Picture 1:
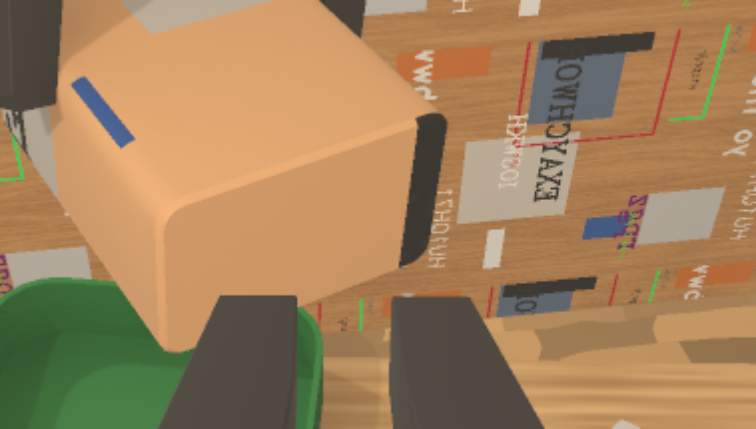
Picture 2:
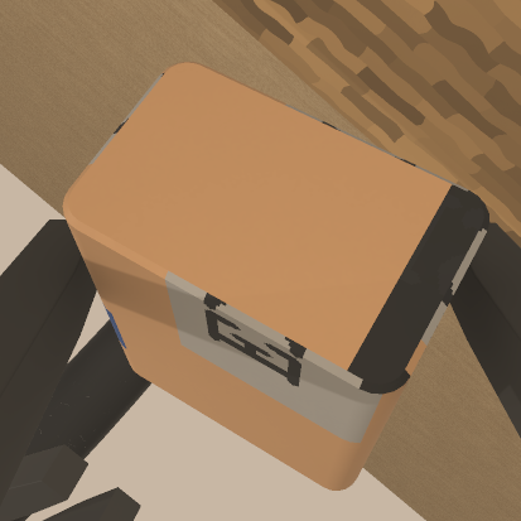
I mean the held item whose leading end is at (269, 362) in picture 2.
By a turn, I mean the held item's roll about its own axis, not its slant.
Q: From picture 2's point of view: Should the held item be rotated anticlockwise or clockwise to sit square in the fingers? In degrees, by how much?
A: Anticlockwise, 30.5 degrees

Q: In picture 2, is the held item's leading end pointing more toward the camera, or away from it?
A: Away

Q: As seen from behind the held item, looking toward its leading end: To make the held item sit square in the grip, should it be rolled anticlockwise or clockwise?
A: Anticlockwise

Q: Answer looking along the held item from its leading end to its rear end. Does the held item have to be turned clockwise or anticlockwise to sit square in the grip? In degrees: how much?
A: Clockwise, 30.5 degrees

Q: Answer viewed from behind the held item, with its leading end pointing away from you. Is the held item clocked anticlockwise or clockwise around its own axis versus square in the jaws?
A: Clockwise
